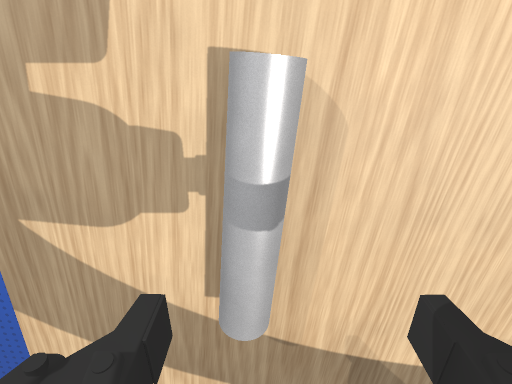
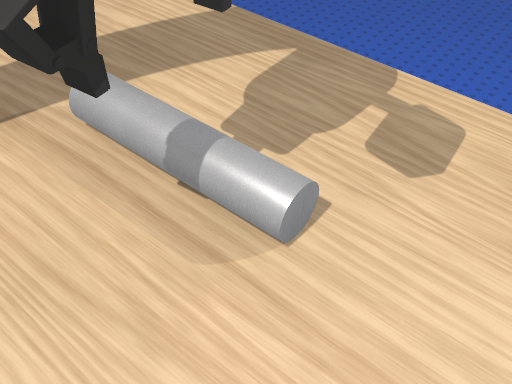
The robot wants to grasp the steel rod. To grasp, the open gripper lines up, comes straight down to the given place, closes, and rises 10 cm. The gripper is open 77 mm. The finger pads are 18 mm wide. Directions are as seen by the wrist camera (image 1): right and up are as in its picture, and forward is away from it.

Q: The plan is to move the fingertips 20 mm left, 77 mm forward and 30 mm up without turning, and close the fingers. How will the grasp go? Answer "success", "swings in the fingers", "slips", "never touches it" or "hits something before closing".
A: success

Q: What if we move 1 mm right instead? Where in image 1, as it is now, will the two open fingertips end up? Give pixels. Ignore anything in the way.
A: [172, 315] and [416, 316]

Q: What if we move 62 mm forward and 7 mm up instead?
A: [205, 252] and [347, 252]

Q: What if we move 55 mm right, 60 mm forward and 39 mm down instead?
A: [306, 338] and [450, 338]
